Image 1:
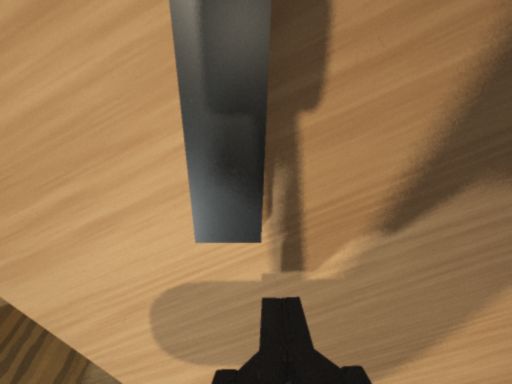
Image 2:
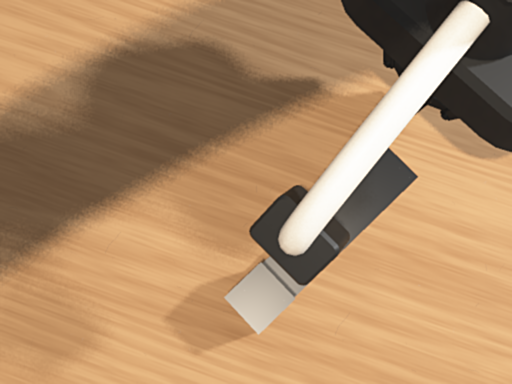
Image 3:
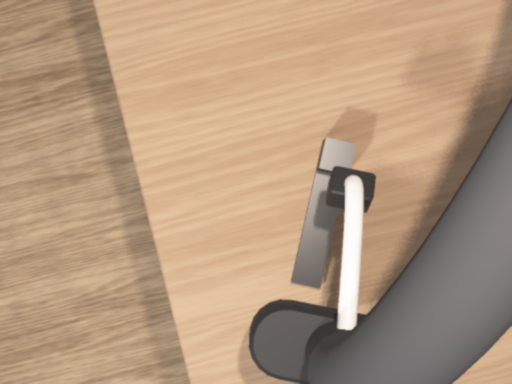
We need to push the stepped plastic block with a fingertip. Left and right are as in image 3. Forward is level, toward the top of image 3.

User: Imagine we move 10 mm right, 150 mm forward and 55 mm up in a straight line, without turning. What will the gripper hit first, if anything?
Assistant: Nothing
